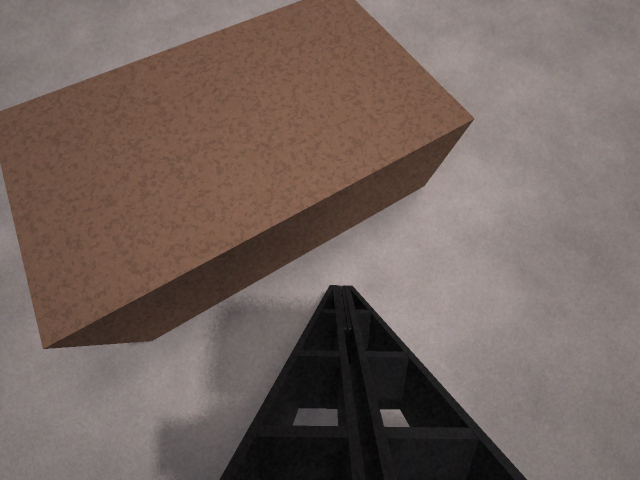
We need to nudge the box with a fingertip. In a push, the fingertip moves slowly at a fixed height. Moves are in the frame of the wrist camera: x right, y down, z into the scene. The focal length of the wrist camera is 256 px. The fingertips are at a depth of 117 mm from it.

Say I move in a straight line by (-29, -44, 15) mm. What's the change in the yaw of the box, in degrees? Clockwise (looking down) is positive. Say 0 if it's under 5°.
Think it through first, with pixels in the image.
The push goes from (340, 300) to (282, 208).
In the image, it goes mostly up.
The center of mass is at (249, 157). Projected to the push's height, it's at (254, 170).
The push's line passes through the center of mass.
Pushing up, through the center of mass, slides it with almost no turn.
Answer: 0
